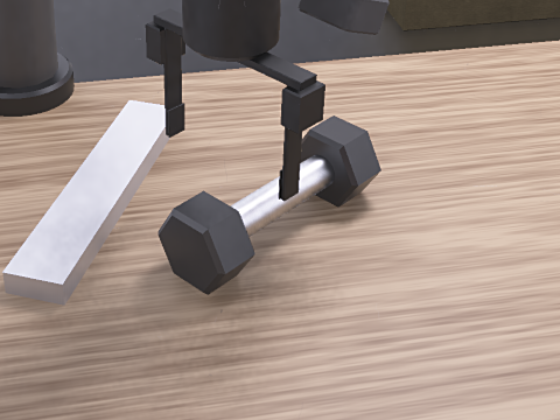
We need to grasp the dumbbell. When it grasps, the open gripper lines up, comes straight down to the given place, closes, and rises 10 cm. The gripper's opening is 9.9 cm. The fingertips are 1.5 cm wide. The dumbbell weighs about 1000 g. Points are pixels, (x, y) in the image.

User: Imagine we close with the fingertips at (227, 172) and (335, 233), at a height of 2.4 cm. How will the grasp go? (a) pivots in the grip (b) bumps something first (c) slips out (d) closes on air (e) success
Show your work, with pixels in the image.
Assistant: Way in: clear.
The fingers overlap it by 1.5 cm from their tips.
Width at the pads: 2.3 cm
Once gripped, the pads press on it head-on.
Weight: about 1000 g
Center of mass: (274, 199), 0.3 cm horizontally from the middle of where it's gripped
The pads can hold that.
Answer: e
